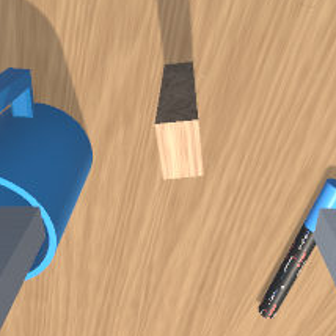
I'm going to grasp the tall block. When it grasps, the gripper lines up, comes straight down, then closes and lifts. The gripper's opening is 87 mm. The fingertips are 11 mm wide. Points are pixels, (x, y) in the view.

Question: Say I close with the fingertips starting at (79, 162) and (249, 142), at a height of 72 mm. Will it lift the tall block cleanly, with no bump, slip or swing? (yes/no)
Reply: yes
